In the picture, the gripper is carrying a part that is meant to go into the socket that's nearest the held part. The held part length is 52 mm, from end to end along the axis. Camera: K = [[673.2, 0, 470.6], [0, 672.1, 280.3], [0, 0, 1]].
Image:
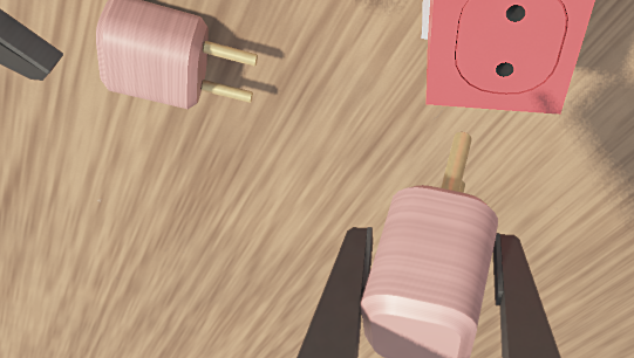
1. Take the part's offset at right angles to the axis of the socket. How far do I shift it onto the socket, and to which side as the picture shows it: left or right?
14.5 mm to the right
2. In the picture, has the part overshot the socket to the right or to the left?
It has overshot to the left.
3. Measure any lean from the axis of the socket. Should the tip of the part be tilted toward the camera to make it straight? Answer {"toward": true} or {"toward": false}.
{"toward": false}
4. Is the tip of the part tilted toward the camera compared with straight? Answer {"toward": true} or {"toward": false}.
{"toward": true}
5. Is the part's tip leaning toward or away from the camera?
It's leaning toward the camera.
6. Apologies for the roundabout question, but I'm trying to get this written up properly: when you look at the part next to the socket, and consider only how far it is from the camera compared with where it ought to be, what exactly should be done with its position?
Move it closer to the camera
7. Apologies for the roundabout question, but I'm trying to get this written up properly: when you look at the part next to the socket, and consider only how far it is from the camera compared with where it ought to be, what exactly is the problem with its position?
It's too far from the camera
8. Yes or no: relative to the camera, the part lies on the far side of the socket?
Yes
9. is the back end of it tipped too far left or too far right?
left
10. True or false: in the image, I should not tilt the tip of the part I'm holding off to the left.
False
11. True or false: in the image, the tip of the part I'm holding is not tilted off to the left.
True
